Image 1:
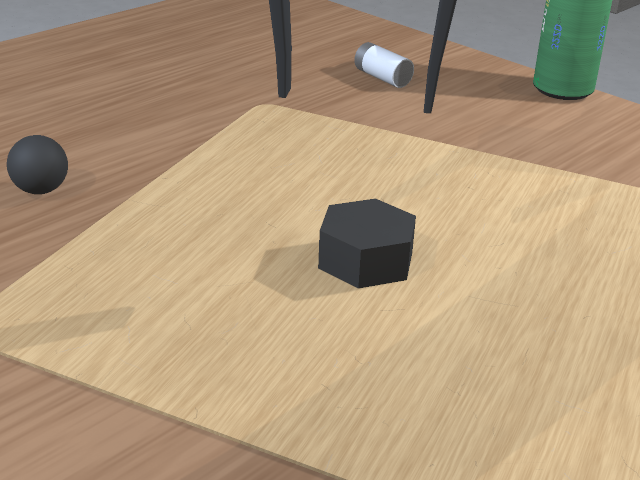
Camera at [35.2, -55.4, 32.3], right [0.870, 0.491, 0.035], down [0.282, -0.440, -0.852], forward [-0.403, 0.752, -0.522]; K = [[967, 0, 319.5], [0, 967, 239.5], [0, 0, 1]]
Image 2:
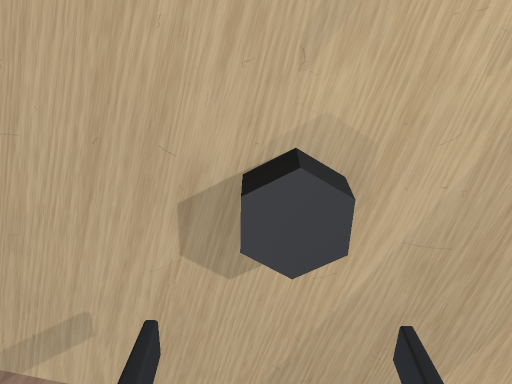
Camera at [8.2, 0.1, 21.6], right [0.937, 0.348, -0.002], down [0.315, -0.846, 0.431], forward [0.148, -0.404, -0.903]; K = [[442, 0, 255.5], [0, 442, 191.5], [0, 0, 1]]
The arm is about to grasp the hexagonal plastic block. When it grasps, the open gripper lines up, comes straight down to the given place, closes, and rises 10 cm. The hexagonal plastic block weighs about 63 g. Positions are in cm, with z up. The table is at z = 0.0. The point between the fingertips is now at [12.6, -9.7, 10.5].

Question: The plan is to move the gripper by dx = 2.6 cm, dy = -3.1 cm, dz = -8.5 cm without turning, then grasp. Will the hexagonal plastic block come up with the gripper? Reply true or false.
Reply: false

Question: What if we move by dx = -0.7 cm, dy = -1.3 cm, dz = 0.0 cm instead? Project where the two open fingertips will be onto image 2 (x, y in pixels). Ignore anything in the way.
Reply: [129, 360] and [360, 365]

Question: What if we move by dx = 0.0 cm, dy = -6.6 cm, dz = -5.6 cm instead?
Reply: [147, 351] and [302, 354]

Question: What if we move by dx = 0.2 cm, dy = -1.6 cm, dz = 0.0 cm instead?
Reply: [153, 374] and [379, 379]

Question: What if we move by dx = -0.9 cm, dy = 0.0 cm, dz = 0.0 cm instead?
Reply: [131, 331] and [370, 336]

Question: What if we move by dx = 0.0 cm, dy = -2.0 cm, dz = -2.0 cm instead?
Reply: [156, 337] and [357, 341]

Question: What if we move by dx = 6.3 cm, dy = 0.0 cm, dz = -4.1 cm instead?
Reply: [319, 308] and [498, 312]
